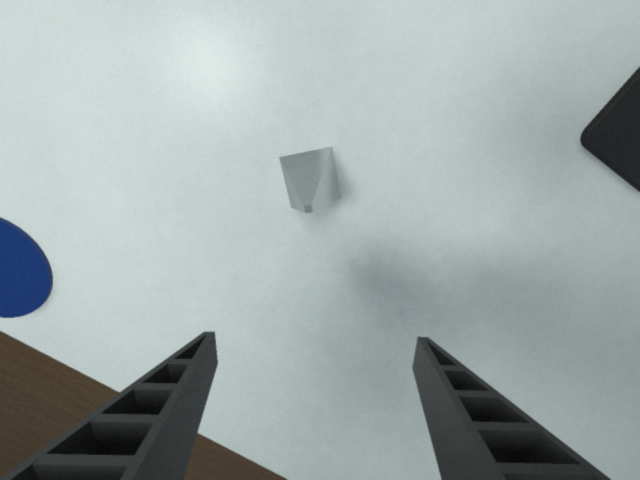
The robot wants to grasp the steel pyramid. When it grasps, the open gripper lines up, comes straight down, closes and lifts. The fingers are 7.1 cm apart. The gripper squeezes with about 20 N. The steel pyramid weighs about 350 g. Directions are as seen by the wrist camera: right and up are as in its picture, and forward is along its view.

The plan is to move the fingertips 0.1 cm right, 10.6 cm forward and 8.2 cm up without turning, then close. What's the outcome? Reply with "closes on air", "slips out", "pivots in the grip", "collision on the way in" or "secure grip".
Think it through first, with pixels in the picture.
Open fingertips: (265, 173) and (373, 177)
Their height above the table: 3.6 cm
Way in: clear.
The fingers overlap it by 3.7 cm from their tips.
Width at the pads: 2.3 cm
Once gripped, the pads press on it about 15° from head-on.
Weight: about 350 g
Center of mass: (310, 185), 0.7 cm horizontally from the middle of where it's gripped
The pads can hold that.
Answer: secure grip
